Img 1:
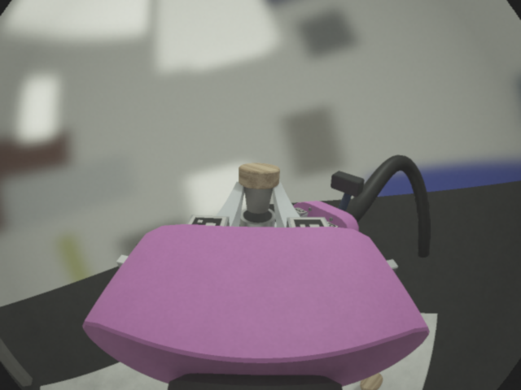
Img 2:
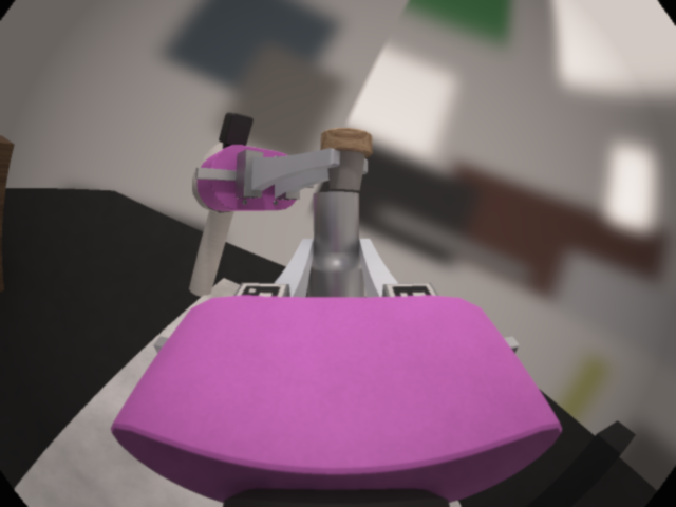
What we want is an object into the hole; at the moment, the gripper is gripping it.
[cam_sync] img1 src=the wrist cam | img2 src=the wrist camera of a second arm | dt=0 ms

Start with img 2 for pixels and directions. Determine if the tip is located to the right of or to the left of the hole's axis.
right
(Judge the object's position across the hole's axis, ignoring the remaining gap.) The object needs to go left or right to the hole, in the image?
Left
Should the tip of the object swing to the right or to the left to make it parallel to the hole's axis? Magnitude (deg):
2° right
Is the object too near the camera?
Yes
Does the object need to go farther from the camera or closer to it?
Farther from the camera, by 4.4 mm.
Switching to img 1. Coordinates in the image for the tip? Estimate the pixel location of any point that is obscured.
(257, 208)
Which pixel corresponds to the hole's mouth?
(257, 214)
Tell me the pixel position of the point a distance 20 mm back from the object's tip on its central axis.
(258, 186)
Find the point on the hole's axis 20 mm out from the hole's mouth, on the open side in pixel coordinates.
(258, 193)
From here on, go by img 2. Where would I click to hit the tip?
(344, 190)
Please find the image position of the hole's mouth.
(336, 194)
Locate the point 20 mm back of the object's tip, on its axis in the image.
(345, 159)
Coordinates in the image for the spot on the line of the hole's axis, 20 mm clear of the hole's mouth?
(336, 164)
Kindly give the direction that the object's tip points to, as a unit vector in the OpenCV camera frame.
[-0.04, 0.98, 0.17]
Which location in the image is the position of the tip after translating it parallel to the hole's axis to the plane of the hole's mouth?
(344, 193)
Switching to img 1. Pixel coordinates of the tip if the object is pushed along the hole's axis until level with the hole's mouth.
(257, 210)
